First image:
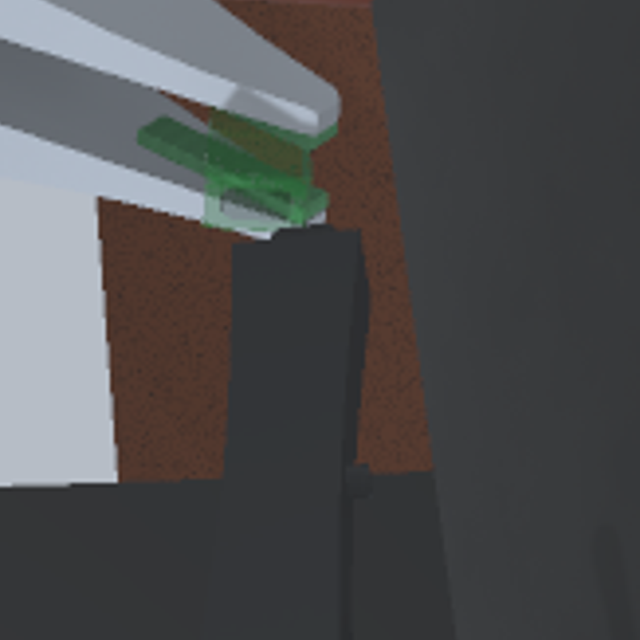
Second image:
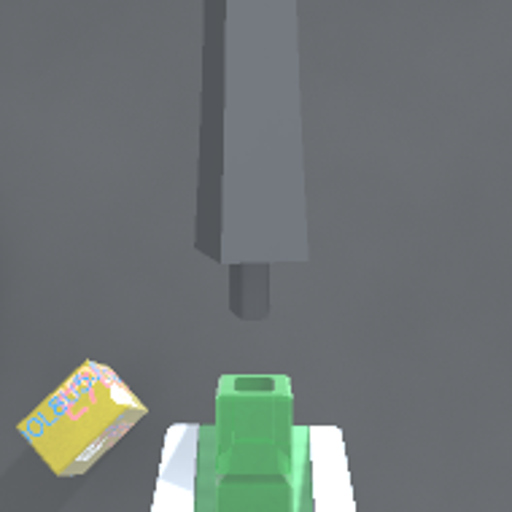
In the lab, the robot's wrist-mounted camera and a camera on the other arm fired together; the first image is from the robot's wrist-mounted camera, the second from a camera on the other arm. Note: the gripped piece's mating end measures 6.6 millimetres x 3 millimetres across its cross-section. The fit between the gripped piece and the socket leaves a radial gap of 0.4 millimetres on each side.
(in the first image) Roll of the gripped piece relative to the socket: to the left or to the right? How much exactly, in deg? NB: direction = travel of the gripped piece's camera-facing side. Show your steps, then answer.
Across its tip, its midline runs from [271, 241] to [338, 233]
Matched to the socket, that would run from [271, 234] to [338, 240]
So it's rolled about 15° to the left
=> 15° left
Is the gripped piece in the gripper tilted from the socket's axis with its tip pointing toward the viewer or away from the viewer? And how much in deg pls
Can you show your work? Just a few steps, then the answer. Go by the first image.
If it were straight, the gripped piece would be seen about 35° from end-on
It's seen about 34° from end-on
Its back end leans 35 - 34 = 1° toward the viewer, so its tip points away from the viewer
=> 1° away
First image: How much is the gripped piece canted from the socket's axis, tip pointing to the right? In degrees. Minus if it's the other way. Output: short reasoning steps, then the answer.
Tip at [304, 237]
50 mm back along its center line: [280, 624]
If it were straight, that would be at [316, 630]
The difference has a component of 35.4 px to the left
At about 13.87 px/mm, that's 35.4 / 13.87 = 2.6 mm
Its back end leans asin(2.6 / 50) = 3° that way, so its tip points to the right
=> 3
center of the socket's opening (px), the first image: [256, 204]
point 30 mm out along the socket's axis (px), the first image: [253, 398]
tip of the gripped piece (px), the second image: [249, 314]
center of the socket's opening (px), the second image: [254, 384]
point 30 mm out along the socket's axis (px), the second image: [255, 64]
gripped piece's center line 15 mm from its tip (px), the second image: [248, 161]
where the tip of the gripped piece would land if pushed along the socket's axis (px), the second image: [248, 374]
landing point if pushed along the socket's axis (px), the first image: [303, 203]
